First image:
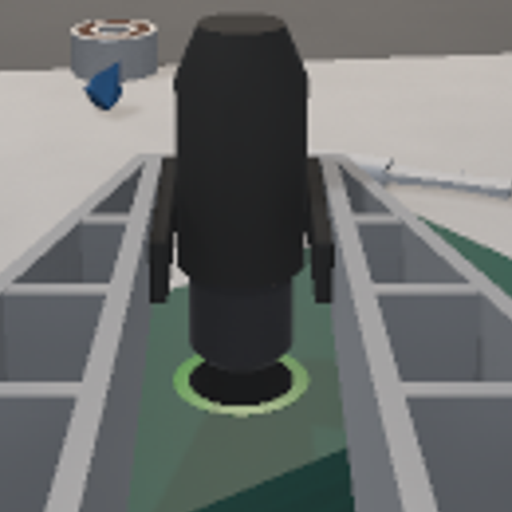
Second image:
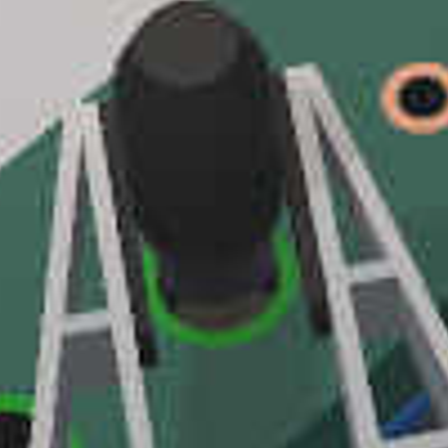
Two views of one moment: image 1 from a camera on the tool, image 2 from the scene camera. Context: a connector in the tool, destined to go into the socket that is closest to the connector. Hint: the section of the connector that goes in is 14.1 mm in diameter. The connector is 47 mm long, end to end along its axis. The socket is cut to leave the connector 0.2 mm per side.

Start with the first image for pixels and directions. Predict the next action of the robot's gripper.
It's lined up and straight, so push it straight in.
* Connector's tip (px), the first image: (241, 354)
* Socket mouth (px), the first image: (241, 379)
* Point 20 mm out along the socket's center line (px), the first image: (240, 244)
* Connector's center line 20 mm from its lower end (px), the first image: (241, 218)
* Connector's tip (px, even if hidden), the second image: (216, 261)
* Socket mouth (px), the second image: (218, 277)
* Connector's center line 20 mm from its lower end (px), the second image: (204, 171)
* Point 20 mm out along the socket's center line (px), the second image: (205, 189)
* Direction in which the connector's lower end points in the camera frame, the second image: [0.01, 0.60, 0.80]
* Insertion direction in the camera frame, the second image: [0.01, 0.59, 0.80]
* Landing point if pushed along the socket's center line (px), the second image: (218, 277)
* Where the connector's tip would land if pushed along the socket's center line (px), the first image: (241, 379)
